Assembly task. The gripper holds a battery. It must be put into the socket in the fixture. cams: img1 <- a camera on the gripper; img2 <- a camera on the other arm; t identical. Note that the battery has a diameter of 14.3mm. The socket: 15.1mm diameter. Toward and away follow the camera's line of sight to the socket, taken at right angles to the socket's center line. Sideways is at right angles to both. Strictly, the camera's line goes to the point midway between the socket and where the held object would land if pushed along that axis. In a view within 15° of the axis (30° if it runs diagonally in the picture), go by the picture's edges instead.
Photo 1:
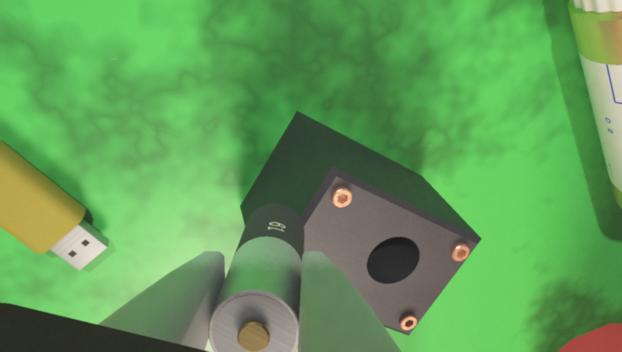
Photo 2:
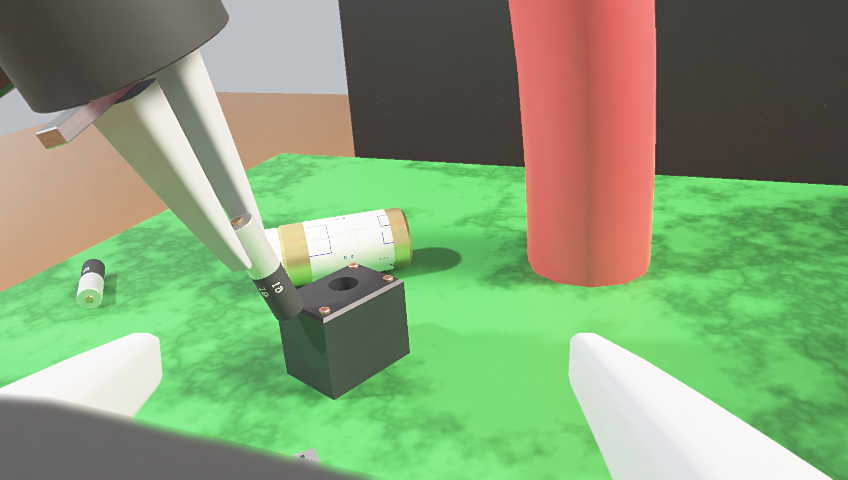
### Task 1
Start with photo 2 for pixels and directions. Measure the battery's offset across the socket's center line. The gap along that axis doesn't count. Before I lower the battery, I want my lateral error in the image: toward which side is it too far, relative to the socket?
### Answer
The left.

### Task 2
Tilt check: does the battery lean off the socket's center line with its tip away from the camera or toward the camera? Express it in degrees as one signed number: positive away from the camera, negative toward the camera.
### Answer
7.0

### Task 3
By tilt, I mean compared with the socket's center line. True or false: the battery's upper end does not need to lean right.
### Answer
false

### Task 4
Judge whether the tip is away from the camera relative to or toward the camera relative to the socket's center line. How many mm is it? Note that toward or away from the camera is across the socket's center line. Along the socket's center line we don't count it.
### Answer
Toward, 24 mm

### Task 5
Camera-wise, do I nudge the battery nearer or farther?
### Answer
farther
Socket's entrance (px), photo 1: (393, 260)
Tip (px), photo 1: (274, 231)
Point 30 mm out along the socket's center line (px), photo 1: (442, 336)
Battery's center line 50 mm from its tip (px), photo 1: (254, 334)
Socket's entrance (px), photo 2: (343, 283)
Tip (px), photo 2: (289, 310)
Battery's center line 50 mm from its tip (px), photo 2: (237, 222)
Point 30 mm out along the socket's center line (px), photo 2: (336, 227)
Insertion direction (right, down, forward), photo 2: [0.07, 0.92, 0.39]
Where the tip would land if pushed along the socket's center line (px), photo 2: (290, 314)
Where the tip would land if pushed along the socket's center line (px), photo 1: (273, 226)

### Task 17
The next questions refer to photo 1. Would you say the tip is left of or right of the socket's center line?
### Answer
Left

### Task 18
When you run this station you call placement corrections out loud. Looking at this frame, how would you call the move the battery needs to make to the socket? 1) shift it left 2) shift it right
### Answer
2
